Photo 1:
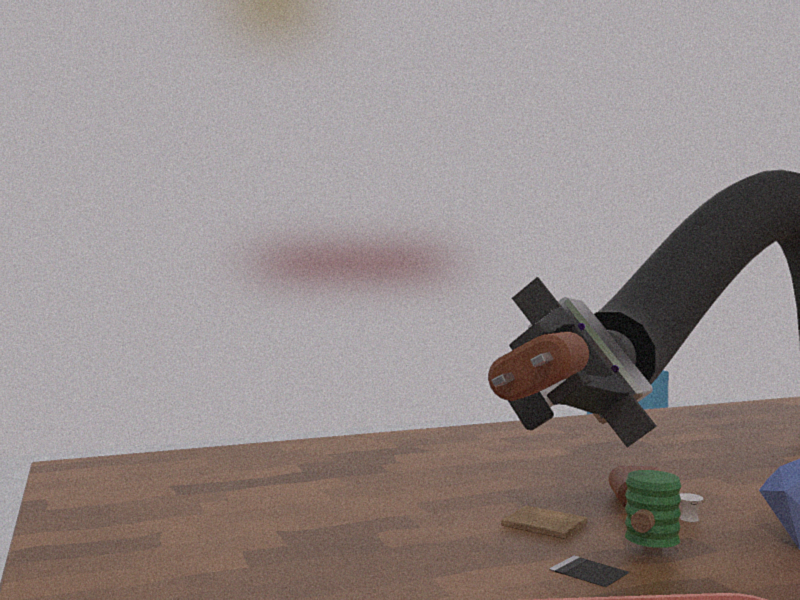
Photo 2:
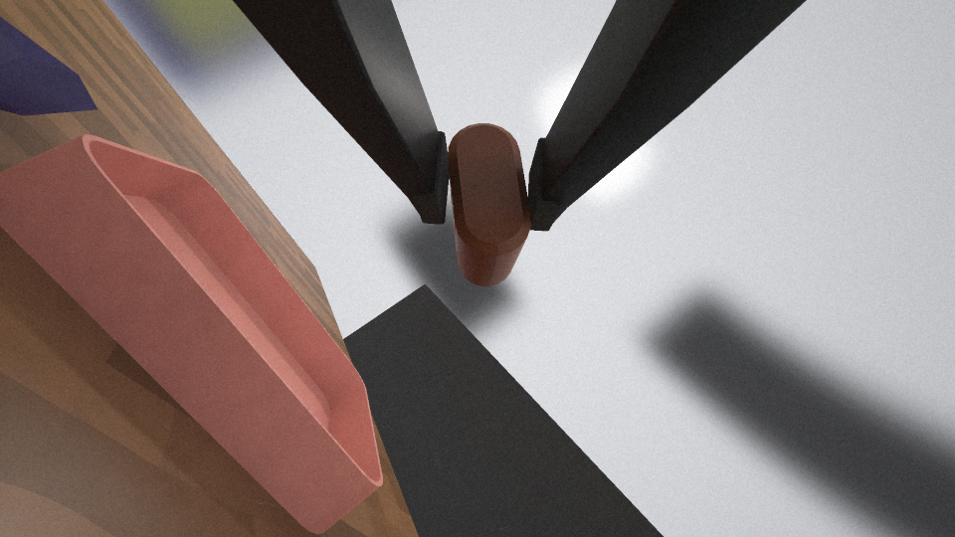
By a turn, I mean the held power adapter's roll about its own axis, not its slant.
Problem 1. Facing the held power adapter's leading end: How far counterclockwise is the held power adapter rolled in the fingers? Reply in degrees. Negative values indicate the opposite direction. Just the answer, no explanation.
-11
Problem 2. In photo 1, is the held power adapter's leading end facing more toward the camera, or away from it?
toward
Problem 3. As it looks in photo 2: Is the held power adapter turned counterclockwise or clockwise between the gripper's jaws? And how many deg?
11° counterclockwise
